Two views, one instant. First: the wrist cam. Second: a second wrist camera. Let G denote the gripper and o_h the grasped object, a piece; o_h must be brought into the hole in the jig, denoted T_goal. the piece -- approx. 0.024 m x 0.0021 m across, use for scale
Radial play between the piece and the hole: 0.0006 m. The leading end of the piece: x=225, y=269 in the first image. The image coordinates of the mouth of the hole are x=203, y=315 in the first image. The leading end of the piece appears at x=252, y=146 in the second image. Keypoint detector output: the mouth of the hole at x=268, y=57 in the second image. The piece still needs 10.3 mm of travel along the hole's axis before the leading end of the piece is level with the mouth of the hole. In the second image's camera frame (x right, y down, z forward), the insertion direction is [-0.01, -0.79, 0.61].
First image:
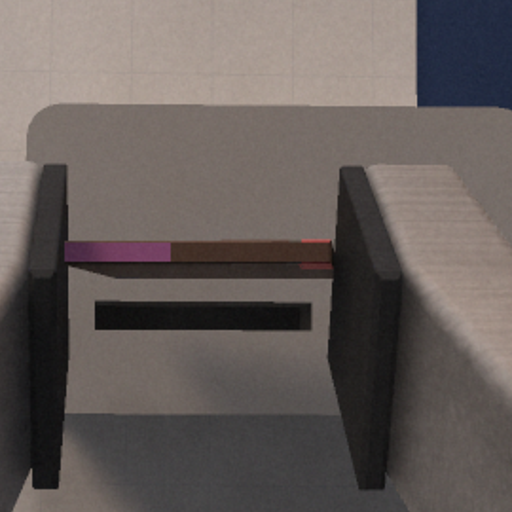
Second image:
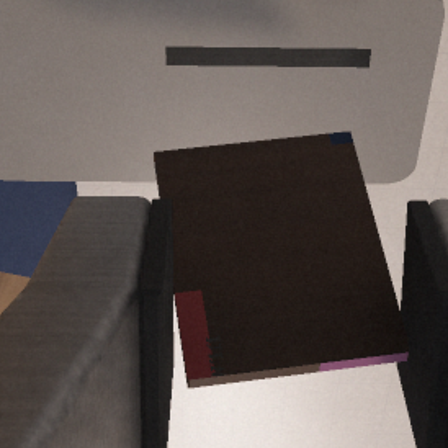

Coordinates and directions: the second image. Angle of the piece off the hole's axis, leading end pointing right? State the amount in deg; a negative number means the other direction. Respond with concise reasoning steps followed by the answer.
Leading end at x=252, y=146
30 mm back along its center line: x=296, y=354
If it were straight, that would be at x=254, y=359
The difference has a component of 42.3 px right
At about 9.35 px/mm, that's 42.3 / 9.35 = 4.5 mm
Its tail end leans asin(4.5 / 30) = 9° that way, so its leading end points left
=> -9
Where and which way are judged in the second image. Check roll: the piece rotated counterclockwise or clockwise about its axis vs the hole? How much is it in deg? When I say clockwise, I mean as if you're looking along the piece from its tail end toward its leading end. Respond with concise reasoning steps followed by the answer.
Across its leading end, its midline runs from x=153, y=156 to x=349, y=135
Matched to the hole, that would run from x=153, y=156 to x=349, y=135
So it's rolled about 0°
=> 0 degrees
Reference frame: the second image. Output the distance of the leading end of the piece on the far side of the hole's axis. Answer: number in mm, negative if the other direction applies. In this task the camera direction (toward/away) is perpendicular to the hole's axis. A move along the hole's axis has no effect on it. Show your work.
Leading end at x=252, y=146, hole at x=268, y=57
Gap along the axis ≈ 10.3 mm
Pushed straight in, it lands at x=251, y=83
Its miss has a component of 25.9 px farther from the camera
Scale that way ≈ 5.57 px/mm
Offset = 25.9 / 5.57 = 4.6 mm
=> +4.6
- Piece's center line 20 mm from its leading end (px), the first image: x=208, y=259
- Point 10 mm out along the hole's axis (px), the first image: x=208, y=312
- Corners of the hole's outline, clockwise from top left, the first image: x=94, y=300, x=312, y=302, x=312, y=330, x=94, y=329
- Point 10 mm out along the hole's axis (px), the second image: x=269, y=118
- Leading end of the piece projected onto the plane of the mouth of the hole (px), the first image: x=220, y=275
